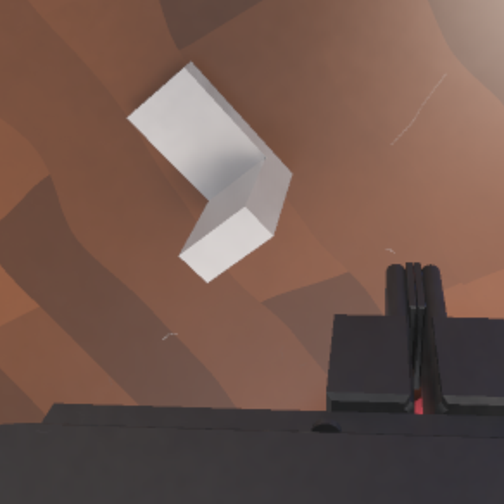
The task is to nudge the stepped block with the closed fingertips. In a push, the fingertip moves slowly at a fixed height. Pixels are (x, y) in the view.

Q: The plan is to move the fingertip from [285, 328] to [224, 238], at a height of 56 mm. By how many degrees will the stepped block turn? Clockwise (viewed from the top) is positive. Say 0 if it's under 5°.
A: 0
